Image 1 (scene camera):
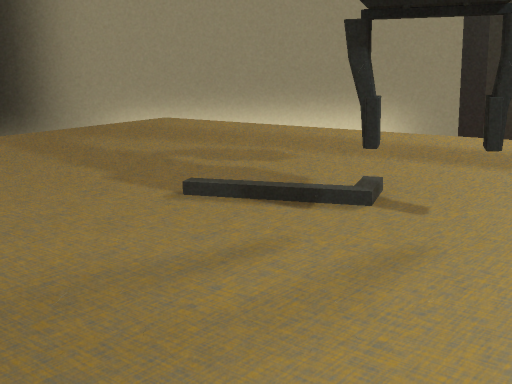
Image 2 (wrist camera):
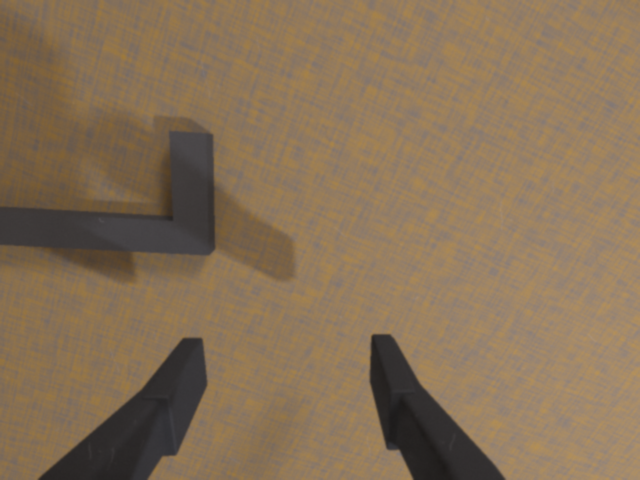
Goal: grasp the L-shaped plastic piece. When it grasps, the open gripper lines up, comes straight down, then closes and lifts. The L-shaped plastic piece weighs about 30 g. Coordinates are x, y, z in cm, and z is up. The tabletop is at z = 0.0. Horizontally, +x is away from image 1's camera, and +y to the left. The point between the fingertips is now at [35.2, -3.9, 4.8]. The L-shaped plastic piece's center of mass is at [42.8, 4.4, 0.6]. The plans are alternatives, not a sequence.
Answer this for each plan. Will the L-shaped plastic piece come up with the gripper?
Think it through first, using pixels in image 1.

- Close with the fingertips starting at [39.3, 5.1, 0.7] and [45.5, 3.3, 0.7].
Open fingertips: [287, 199] and [305, 181]
Their height above the table: 0.7 cm
Way in: clear.
The fingers overlap it by 0.4 cm from their tips.
Width at the pads: 1.6 cm
Once gripped, the pads press on it head-on.
Weight: about 30 g
Center of mass: [294, 190], 0.7 cm horizontally from the middle of where it's gripped
The pads can hold that.
Answer: Yes

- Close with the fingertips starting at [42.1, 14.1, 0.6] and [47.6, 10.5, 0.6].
Open fingertips: [169, 194] and [219, 179]
Their height above the table: 0.6 cm
Way in: clear.
The fingers overlap it by 0.5 cm from their tips.
Width at the pads: 1.9 cm
Once gripped, the pads press on it head-on.
Weight: about 30 g
Center of mass: [294, 190], 8.2 cm horizontally from the middle of where it's gripped
The pads can hold that.
Answer: Yes

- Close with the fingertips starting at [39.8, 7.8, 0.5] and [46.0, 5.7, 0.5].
Open fingertips: [251, 200] and [276, 183]
Their height above the table: 0.5 cm
Way in: clear.
The fingers overlap it by 0.6 cm from their tips.
Width at the pads: 1.5 cm
Once gripped, the pads press on it head-on.
Weight: about 30 g
Center of mass: [294, 190], 2.3 cm horizontally from the middle of where it's gripped
The pads can hold that.
Answer: Yes

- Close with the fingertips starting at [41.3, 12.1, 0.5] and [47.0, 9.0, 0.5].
Open fingertips: [193, 197] and [237, 181]
Their height above the table: 0.5 cm
Way in: clear.
The fingers overlap it by 0.6 cm from their tips.
Width at the pads: 1.8 cm
Once gripped, the pads press on it head-on.
Weight: about 30 g
Center of mass: [294, 190], 6.4 cm horizontally from the middle of where it's gripped
The pads can hold that.
Answer: Yes

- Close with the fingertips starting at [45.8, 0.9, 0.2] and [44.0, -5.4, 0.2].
Open fingertips: [335, 185] and [416, 188]
Their height above the table: 0.2 cm
Way in: clear.
The fingers overlap it by 0.9 cm from their tips.
Width at the pads: 1.6 cm
Once gripped, the pads press on it head-on.
Weight: about 30 g
Center of mass: [294, 190], 6.6 cm horizontally from the middle of where it's gripped
The pads can hold that.
Answer: Yes
